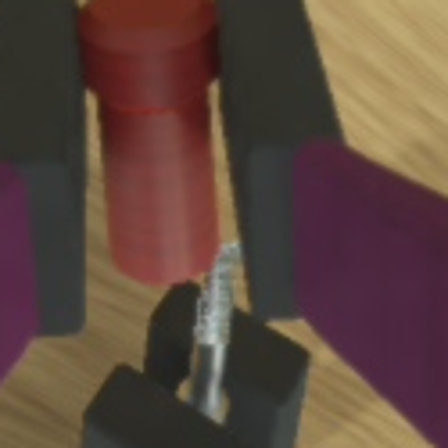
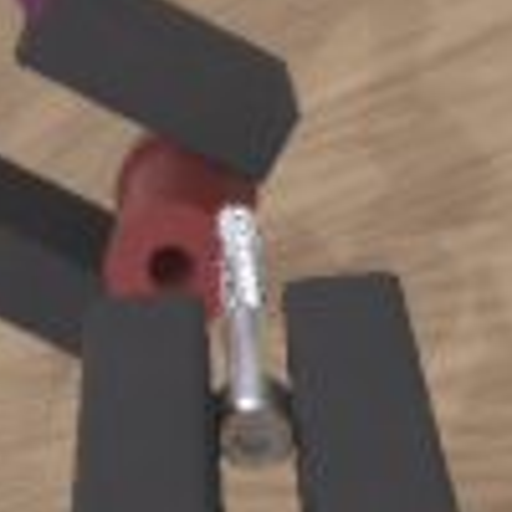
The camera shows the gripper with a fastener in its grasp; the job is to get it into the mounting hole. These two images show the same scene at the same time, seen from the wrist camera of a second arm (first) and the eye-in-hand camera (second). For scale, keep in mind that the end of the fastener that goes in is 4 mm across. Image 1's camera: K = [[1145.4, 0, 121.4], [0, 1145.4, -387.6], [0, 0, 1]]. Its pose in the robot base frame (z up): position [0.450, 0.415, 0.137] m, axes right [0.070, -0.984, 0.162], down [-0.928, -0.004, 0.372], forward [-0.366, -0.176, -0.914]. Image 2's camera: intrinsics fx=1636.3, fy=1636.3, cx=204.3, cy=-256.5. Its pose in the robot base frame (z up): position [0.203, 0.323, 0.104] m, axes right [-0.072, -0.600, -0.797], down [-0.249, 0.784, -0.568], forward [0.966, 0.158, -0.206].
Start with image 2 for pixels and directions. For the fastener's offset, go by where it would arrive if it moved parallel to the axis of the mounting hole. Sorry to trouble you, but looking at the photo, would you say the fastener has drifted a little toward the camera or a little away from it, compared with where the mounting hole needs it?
toward
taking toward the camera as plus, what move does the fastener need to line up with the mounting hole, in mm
-6 mm
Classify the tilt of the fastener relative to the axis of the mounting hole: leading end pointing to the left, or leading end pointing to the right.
left
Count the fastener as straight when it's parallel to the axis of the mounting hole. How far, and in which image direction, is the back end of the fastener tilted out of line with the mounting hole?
6° to the right
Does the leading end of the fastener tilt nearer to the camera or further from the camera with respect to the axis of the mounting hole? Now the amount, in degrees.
12 degrees nearer
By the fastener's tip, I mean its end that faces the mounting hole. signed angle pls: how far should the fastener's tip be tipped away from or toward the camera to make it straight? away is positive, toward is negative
+12°
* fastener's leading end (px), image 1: (226, 230)
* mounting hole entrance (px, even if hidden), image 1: (164, 243)
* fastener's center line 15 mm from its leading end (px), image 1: (212, 327)
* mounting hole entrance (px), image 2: (171, 269)
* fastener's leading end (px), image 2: (237, 224)
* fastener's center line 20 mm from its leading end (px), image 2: (248, 353)
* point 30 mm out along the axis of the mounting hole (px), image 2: (141, 405)
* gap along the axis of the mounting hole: 1 mm
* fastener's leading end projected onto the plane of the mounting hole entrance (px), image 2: (237, 219)
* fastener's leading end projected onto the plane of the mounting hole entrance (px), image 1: (225, 218)
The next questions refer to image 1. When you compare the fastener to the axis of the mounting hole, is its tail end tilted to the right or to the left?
left
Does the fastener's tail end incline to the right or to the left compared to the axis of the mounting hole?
left
